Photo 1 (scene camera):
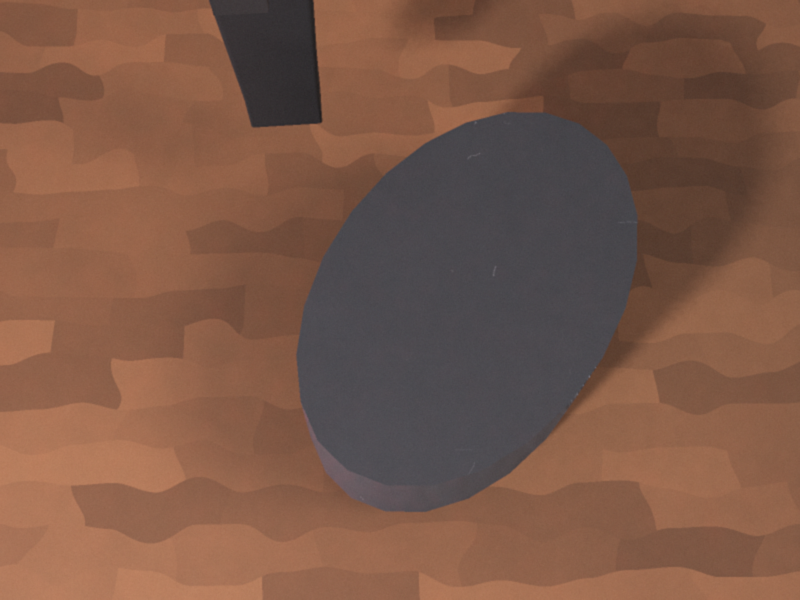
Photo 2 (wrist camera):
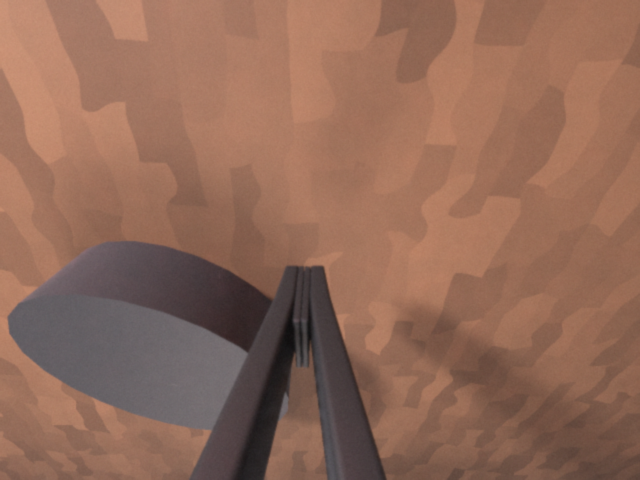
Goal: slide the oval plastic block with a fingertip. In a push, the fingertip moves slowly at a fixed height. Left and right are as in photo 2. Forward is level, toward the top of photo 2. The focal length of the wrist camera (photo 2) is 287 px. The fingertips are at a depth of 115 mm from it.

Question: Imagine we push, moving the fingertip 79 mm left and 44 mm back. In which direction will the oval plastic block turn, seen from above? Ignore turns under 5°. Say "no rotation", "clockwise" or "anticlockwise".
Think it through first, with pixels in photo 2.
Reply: The push goes from (305, 288) to (144, 357).
In photo 2, it goes mostly left.
The center of mass is at (181, 343). Projected to the push's height, it's at (168, 369).
The push's line passes above the center of mass.
Pushing left, above the center of mass, turns it counterclockwise.
Answer: anticlockwise
